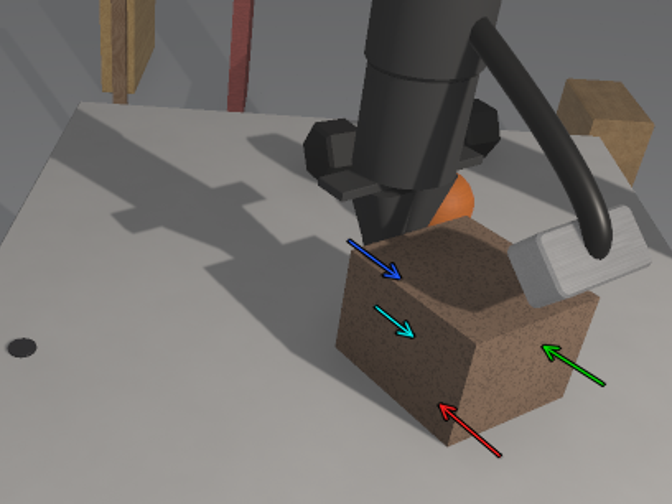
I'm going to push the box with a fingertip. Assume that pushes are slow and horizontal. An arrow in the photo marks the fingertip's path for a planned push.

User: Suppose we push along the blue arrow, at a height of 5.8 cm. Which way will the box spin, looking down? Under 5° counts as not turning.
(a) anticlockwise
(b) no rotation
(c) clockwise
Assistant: a
